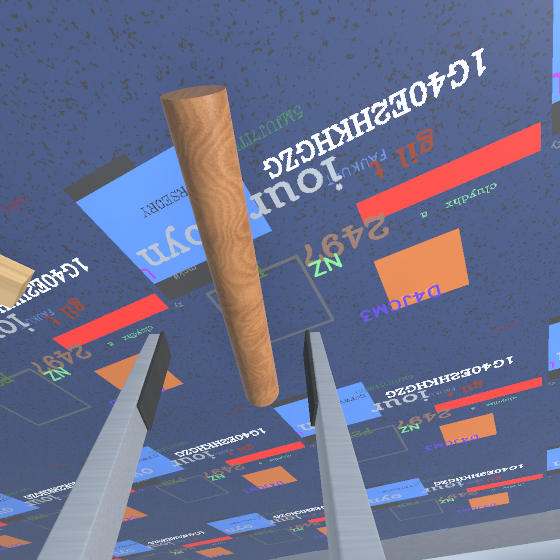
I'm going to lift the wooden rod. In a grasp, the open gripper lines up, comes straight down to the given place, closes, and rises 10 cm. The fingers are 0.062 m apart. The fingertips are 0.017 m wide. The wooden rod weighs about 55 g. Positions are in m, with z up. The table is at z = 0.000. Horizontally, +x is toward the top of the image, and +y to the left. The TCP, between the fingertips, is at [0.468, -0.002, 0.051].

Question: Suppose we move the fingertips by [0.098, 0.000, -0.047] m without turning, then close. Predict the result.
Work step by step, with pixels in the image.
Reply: Open fingertips: [143, 80] and [305, 82]
Their height above the table: 0.004 m
Way in: clear.
The fingers overlap it by 0.020 m from their tips.
Width at the pads: 0.024 m
Once gripped, the pads press on it head-on.
Weight: about 55 g
Center of mass: [239, 290], 0.096 m horizontally from the middle of where it's gripped
The pads can hold that.
Answer: It's held firmly, and lifts cleanly.

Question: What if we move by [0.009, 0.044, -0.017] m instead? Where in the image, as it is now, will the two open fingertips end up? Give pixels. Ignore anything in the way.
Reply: [78, 306] and [210, 304]

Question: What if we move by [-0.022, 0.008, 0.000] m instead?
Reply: [161, 373] and [286, 371]

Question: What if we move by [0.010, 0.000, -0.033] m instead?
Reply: [178, 281] and [299, 280]

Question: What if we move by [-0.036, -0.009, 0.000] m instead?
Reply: [199, 389] and [317, 387]

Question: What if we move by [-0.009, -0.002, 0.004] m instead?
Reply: [174, 364] and [308, 362]

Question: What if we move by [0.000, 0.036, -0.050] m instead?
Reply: [124, 277] and [233, 276]

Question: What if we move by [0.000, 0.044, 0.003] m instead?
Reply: [66, 351] and [207, 349]

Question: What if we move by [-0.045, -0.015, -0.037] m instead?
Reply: [221, 345] and [320, 344]
